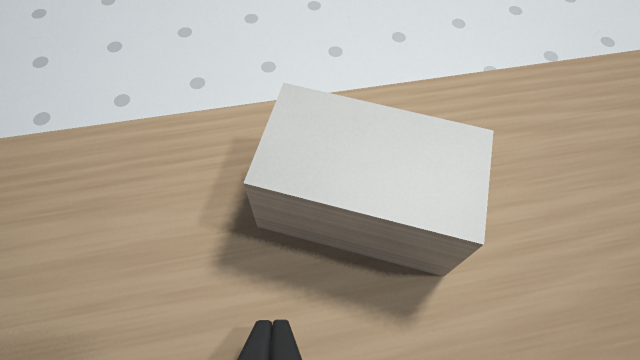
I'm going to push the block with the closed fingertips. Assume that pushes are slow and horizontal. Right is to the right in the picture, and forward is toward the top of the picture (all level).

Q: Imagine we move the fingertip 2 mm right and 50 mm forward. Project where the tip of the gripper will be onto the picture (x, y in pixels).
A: (285, 179)

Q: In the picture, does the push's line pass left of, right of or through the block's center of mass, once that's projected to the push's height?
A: Left of it

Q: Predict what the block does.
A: It slides, and turns clockwise by about 25° (seen from above).
